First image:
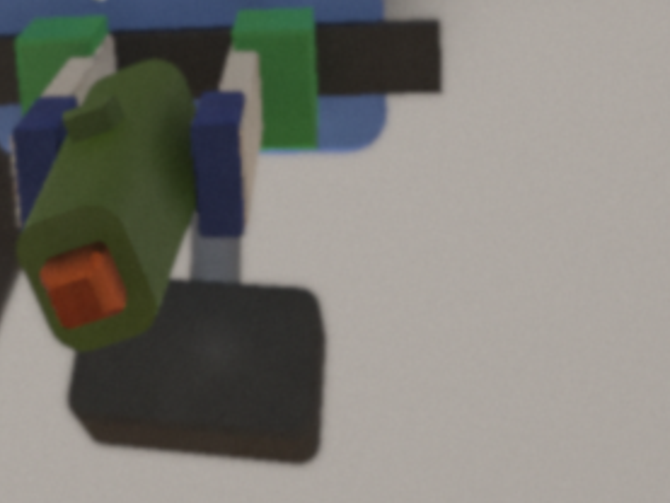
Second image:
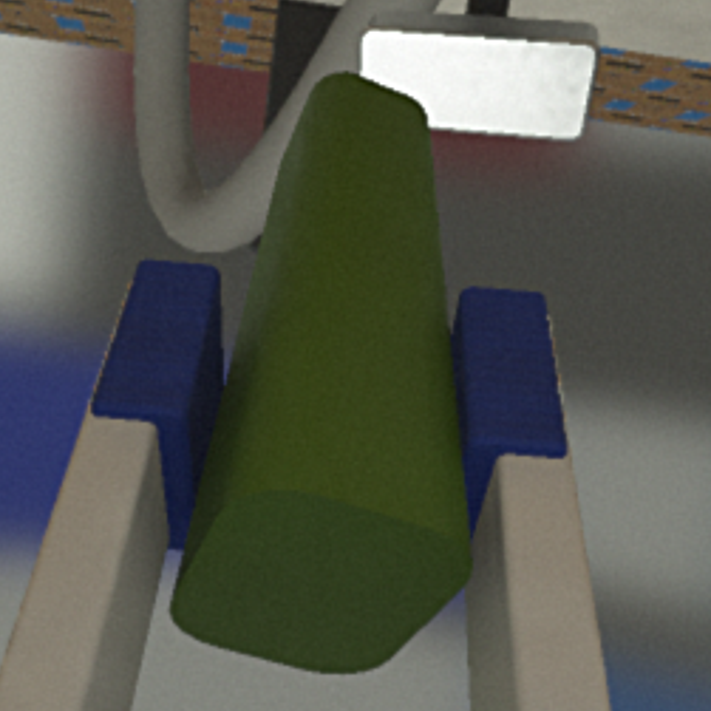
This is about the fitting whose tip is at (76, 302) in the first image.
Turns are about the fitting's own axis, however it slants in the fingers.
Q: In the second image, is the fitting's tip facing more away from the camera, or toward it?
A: Away
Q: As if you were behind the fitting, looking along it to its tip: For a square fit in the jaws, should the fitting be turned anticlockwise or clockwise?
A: Anticlockwise
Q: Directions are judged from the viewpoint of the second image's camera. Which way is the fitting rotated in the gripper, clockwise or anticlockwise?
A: Clockwise
